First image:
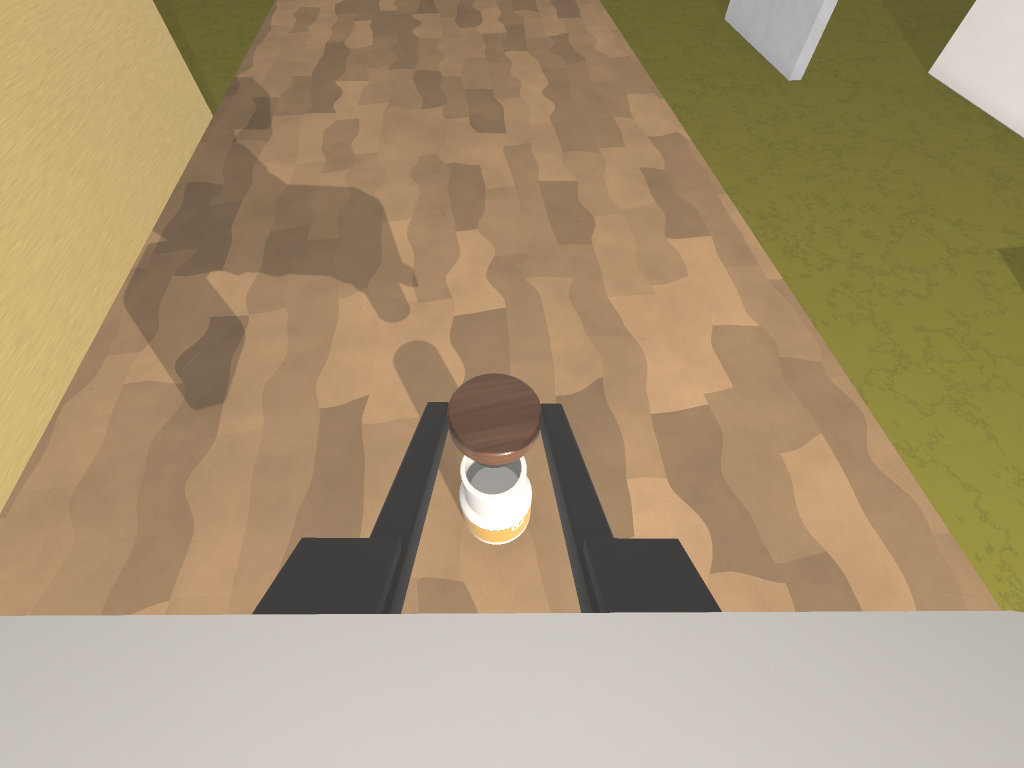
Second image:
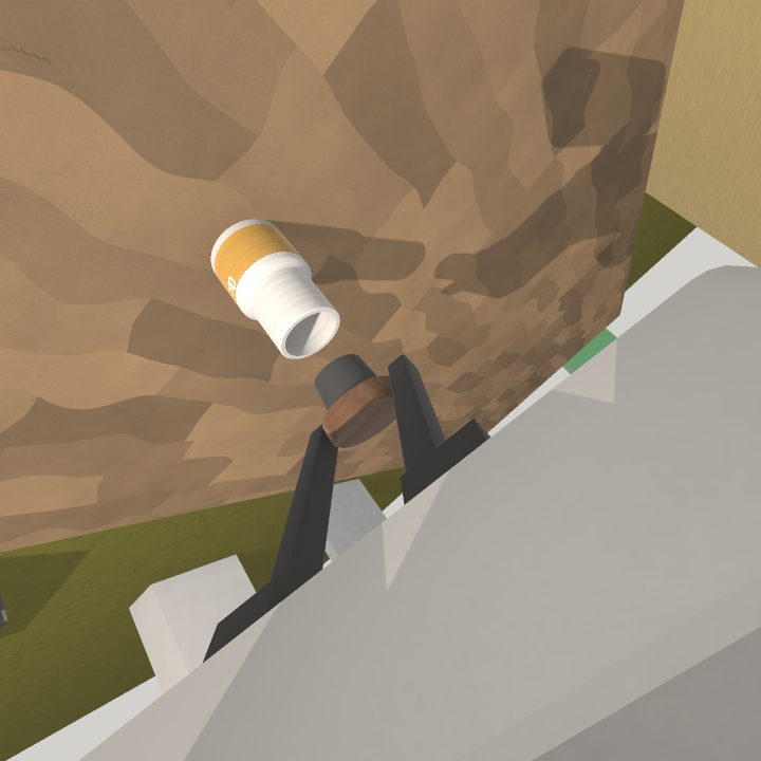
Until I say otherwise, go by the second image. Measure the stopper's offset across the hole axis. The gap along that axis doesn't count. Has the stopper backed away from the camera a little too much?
Yes

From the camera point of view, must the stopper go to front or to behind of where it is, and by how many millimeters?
To front, 1.5 mm

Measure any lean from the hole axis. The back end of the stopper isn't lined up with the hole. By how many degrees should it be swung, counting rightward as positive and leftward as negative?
+2.8°

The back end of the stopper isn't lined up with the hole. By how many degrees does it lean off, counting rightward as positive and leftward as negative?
-2.8°

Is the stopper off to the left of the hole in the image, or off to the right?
It's off to the left.
